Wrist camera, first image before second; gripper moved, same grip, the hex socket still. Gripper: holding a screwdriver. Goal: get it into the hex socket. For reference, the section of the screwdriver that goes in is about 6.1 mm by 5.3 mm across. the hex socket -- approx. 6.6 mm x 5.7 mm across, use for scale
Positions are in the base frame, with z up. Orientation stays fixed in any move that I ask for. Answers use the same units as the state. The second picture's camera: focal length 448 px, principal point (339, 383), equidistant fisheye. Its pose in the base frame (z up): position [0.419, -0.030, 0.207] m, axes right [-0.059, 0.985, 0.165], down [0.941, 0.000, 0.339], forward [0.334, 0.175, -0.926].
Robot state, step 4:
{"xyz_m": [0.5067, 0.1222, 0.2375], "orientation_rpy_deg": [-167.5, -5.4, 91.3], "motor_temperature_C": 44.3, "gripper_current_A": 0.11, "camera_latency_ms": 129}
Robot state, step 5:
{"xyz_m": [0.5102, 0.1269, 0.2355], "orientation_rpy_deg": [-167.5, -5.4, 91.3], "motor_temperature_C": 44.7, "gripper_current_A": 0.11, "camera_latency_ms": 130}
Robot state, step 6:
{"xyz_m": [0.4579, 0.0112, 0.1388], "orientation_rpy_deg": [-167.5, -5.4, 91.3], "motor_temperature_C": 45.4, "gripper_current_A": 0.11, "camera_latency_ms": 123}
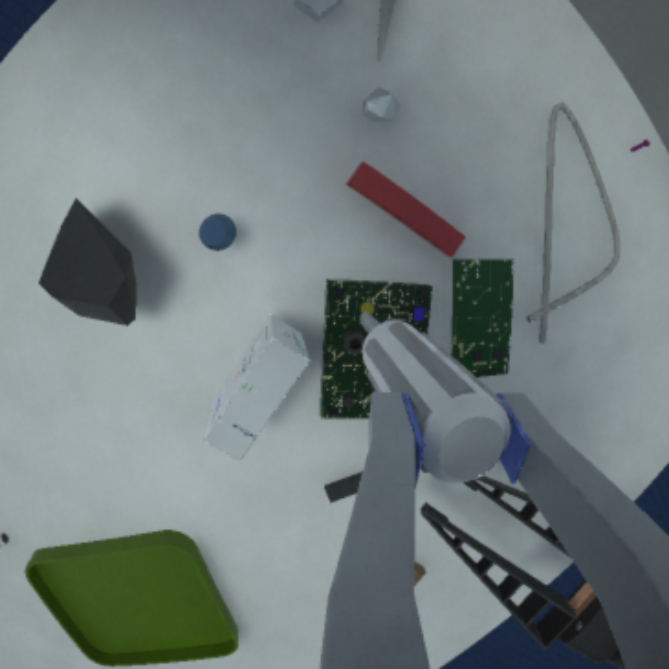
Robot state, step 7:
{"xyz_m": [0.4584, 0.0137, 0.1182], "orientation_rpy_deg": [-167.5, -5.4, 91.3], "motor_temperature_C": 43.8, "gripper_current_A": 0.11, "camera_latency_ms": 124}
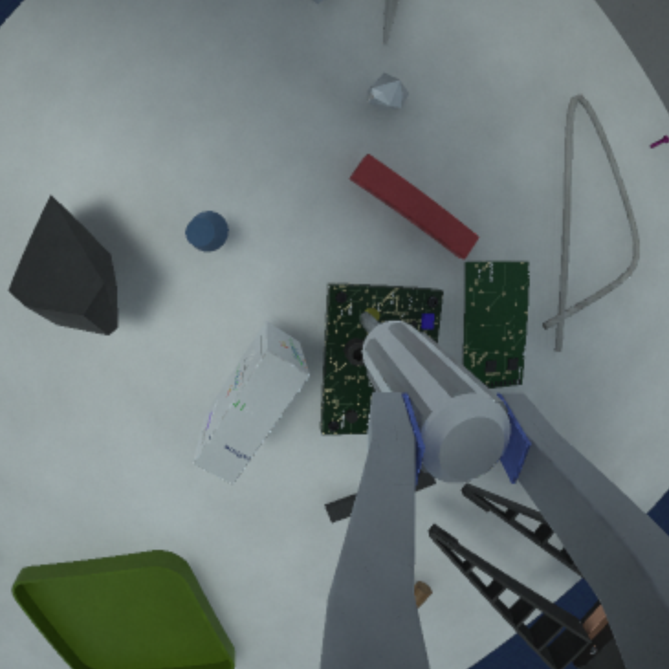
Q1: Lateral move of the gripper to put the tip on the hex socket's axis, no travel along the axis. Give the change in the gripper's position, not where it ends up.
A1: [0.0177, -0.0006, 0.0000]
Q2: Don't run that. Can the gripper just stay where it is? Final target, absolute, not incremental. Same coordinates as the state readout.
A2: [0.4584, 0.0137, 0.1182]
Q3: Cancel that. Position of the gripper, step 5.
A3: [0.5102, 0.1269, 0.2355]
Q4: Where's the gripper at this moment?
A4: [0.4584, 0.0137, 0.1182]
